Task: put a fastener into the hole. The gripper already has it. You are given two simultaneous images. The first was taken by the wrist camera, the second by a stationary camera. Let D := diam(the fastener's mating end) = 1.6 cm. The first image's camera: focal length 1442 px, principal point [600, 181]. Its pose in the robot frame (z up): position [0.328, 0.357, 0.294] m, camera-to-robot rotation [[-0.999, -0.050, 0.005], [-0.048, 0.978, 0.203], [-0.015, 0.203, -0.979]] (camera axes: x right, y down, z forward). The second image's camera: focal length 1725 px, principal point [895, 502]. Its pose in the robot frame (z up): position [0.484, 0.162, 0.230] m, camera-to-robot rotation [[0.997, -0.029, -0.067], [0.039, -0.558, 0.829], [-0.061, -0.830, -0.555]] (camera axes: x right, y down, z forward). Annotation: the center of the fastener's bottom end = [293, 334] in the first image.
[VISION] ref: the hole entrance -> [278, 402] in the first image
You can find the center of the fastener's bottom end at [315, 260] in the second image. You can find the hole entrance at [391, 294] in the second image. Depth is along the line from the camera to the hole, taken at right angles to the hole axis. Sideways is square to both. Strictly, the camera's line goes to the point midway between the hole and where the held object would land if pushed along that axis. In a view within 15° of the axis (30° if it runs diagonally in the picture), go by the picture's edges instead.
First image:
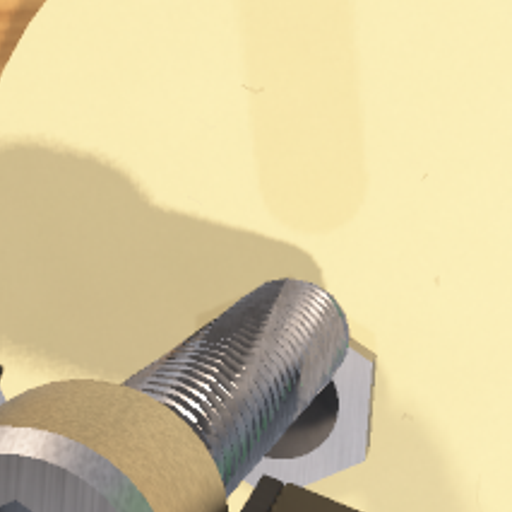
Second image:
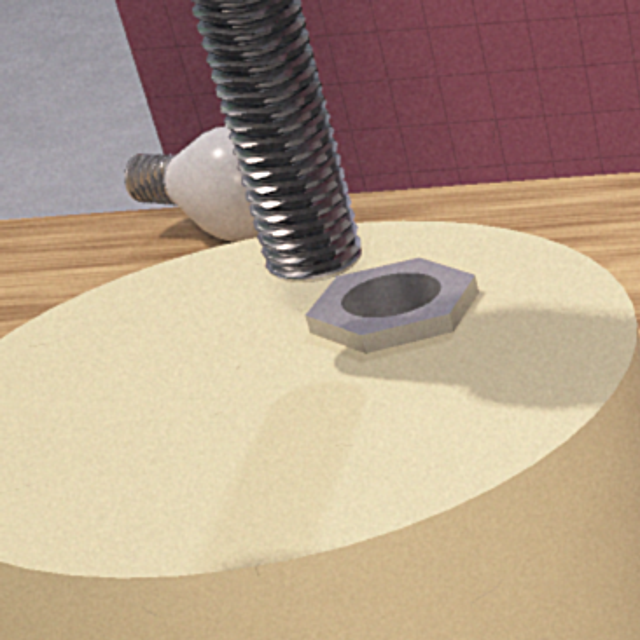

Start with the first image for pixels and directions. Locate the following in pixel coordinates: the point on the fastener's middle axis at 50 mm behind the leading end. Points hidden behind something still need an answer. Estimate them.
[162, 451]
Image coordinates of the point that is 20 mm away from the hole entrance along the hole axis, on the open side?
[243, 456]
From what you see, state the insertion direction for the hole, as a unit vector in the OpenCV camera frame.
[0.02, -0.20, 0.98]
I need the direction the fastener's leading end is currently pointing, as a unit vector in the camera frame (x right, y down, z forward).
[0.05, -0.13, 0.99]
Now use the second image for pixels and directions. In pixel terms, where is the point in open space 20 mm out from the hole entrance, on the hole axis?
[365, 190]
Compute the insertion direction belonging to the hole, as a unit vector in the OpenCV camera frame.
[0.06, 0.83, 0.56]
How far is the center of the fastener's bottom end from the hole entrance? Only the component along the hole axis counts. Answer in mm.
14 mm
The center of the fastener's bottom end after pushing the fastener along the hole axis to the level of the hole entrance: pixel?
[336, 336]
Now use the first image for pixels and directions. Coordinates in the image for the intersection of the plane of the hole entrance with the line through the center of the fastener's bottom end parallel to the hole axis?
[315, 303]
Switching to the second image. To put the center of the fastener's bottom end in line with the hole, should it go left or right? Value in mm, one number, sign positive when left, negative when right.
-11
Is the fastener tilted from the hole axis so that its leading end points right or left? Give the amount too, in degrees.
0 degrees
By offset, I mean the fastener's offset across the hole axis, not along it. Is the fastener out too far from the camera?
No
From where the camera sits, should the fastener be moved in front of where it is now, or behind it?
behind
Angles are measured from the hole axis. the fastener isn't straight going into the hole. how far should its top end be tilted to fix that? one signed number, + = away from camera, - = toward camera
+5°
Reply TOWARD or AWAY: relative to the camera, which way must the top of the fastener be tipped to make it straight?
AWAY
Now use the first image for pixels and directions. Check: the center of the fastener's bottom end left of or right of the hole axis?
Right
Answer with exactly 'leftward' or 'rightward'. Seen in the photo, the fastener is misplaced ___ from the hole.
rightward
